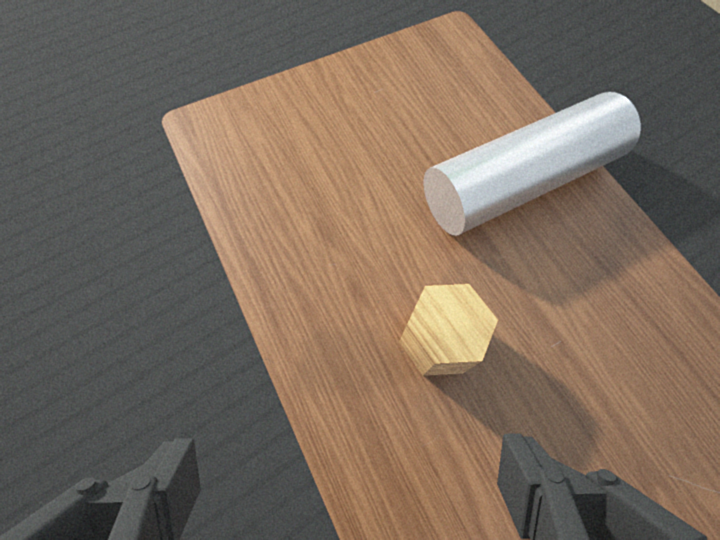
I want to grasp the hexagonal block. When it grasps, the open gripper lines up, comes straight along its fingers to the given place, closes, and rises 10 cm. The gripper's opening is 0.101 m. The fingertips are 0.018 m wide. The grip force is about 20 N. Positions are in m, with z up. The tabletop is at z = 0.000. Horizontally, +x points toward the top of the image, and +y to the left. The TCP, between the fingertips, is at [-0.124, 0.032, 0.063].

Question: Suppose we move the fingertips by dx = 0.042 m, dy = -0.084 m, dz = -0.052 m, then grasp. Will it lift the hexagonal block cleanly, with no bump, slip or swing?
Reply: No.
